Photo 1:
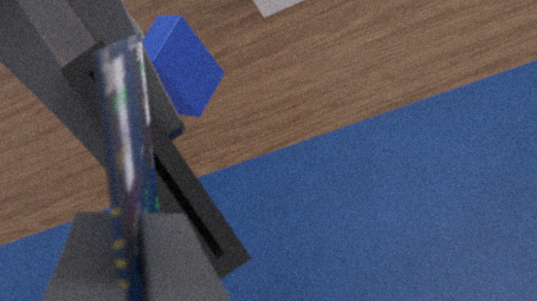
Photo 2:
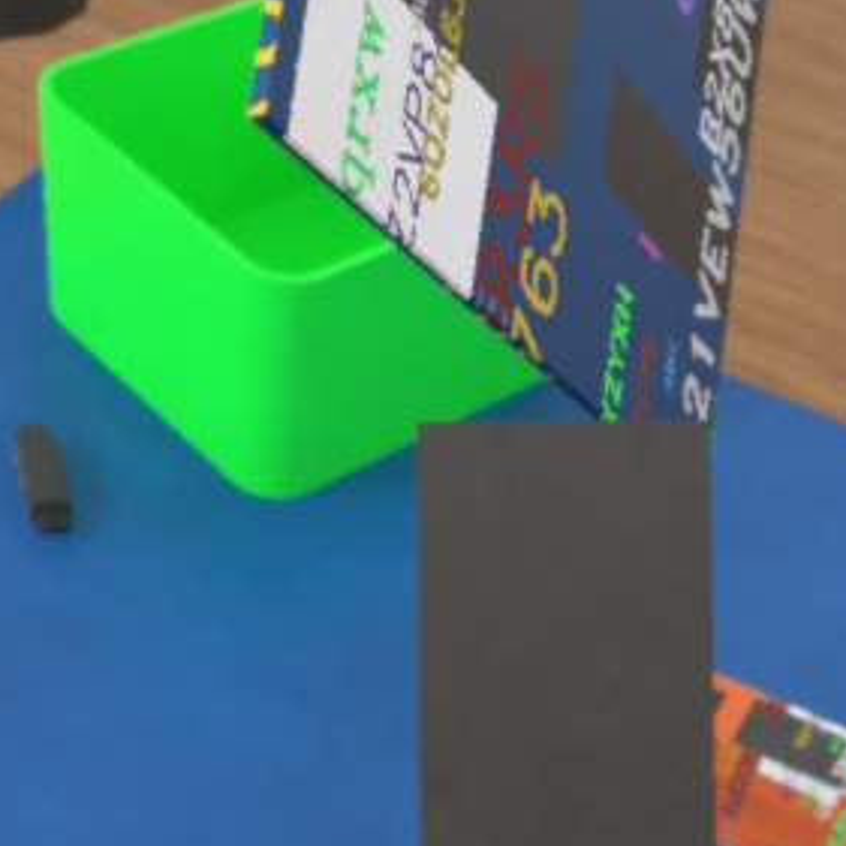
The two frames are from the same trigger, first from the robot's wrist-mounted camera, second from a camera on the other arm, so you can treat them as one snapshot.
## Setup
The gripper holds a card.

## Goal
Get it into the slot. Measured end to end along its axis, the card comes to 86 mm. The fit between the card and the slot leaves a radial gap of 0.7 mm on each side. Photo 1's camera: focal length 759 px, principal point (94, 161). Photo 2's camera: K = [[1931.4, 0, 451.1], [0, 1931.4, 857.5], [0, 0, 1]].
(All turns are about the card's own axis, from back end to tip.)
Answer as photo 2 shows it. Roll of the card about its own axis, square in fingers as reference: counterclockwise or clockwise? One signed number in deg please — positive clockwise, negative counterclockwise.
8
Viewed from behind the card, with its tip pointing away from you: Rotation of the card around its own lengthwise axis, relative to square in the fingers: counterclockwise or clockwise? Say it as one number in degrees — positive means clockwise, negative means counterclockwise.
-8
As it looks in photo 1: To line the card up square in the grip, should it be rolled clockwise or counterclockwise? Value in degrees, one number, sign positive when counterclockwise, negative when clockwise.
-8
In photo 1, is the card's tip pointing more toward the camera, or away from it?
Away
